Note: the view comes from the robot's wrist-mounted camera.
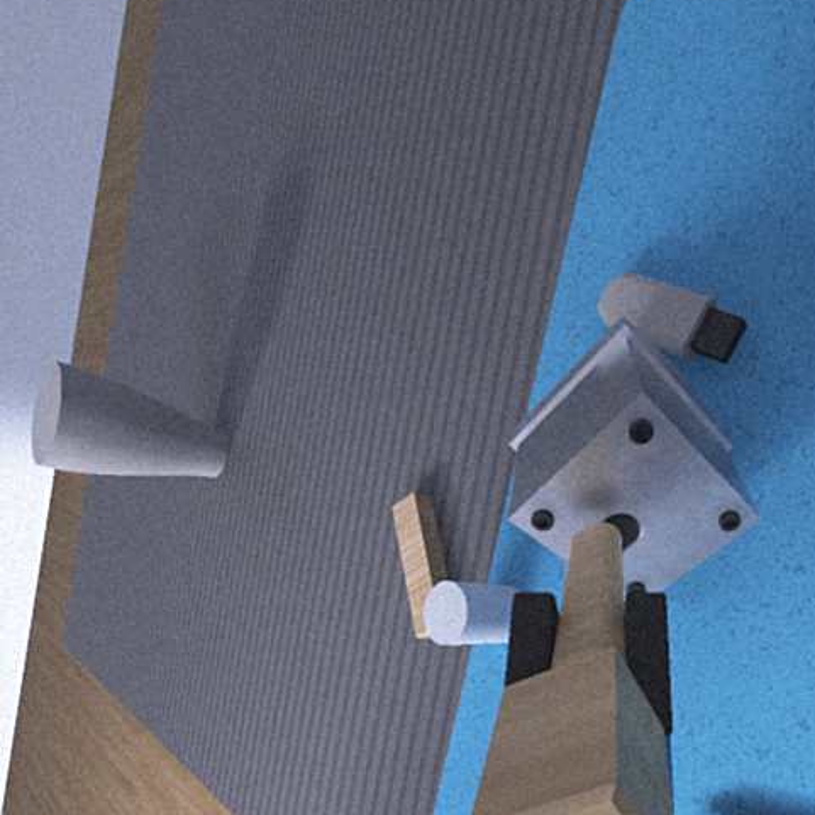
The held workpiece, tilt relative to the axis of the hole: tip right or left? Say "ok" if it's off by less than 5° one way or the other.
ok

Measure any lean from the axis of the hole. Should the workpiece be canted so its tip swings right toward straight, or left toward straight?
Left

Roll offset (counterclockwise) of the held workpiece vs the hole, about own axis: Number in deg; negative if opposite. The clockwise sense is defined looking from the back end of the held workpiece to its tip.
-19

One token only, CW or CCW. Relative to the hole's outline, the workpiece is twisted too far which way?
CW

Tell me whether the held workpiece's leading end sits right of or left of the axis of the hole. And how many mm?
left, 4 mm

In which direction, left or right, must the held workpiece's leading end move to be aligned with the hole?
right

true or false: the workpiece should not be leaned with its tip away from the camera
true

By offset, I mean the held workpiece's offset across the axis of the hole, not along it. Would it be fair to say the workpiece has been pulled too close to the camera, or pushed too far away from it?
pulled

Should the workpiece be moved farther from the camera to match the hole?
Yes

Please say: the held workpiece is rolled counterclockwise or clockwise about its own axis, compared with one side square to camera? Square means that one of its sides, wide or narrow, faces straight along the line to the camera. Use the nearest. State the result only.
counterclockwise

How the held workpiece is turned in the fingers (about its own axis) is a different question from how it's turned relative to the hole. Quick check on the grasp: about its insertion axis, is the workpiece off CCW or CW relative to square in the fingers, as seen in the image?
CCW

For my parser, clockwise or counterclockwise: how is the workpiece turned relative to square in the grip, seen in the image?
counterclockwise

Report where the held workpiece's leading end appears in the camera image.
(595, 542)

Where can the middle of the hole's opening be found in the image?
(615, 536)

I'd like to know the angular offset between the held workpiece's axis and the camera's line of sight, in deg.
27°

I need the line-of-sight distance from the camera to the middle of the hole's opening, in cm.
12.2 cm

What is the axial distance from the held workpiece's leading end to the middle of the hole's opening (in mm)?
8 mm

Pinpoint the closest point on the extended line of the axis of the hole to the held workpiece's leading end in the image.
(617, 558)

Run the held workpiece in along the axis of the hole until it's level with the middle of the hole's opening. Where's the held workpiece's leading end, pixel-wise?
(594, 521)
